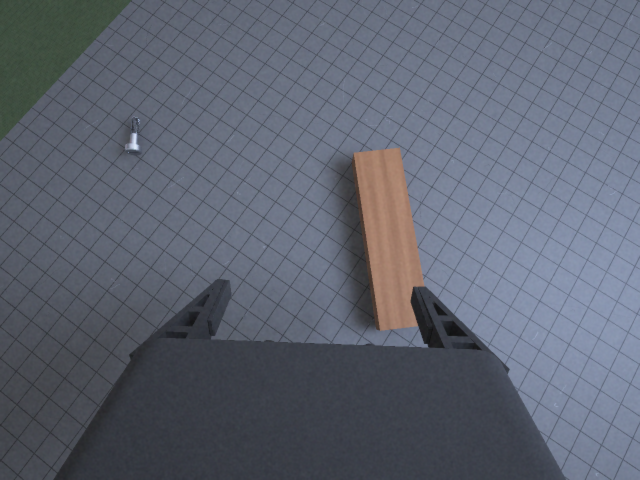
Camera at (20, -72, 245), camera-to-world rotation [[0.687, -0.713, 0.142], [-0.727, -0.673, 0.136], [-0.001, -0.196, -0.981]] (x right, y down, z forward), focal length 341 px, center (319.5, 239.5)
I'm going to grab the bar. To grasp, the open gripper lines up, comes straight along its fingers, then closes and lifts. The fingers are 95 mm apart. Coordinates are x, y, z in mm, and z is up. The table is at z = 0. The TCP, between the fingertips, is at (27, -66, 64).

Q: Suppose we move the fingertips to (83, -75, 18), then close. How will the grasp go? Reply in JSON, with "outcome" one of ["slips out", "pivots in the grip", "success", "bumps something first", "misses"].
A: {"outcome": "success"}

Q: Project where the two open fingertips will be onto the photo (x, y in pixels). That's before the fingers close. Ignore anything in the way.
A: (317, 240) and (457, 245)
